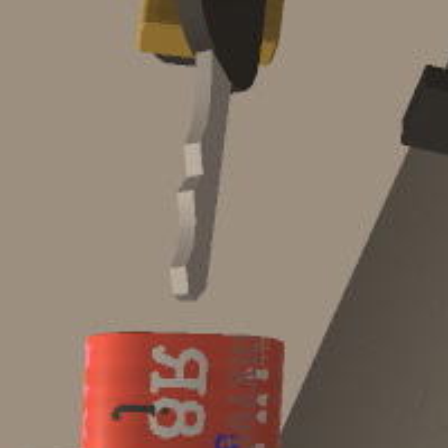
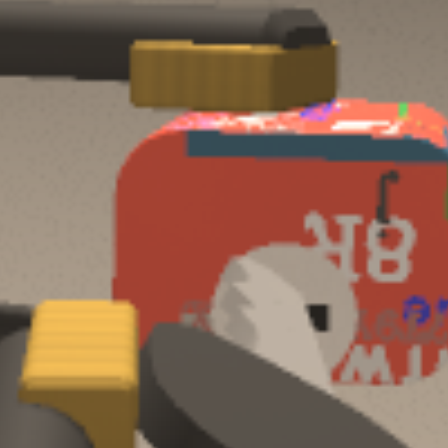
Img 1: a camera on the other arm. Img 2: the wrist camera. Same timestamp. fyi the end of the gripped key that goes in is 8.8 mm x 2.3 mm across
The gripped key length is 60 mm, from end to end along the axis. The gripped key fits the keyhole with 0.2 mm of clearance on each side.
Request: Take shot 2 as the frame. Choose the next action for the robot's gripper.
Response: Swing the gripped key's back end 9.1° to the left and 5.5° toward the top of the picture, pivoting on its tip. Turn it 29.2° anticlockwise, as seen from its back end. Move the gripped key 2 mm to the right and 5 mm toward the bottom of the picture. Then push it straight in.
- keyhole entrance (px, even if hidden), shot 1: (218, 353)
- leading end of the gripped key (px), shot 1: (184, 297)
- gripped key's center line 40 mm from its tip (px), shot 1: (218, 26)
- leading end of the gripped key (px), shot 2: (254, 274)
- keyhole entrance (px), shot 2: (283, 315)
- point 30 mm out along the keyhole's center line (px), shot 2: (256, 386)
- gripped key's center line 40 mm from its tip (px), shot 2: (288, 419)
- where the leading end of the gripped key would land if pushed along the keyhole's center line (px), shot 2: (260, 262)
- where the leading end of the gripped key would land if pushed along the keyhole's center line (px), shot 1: (181, 349)
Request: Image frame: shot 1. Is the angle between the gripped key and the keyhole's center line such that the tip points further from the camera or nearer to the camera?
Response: nearer
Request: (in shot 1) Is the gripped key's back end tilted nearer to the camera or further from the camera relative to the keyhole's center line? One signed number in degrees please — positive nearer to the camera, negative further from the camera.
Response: -9.8
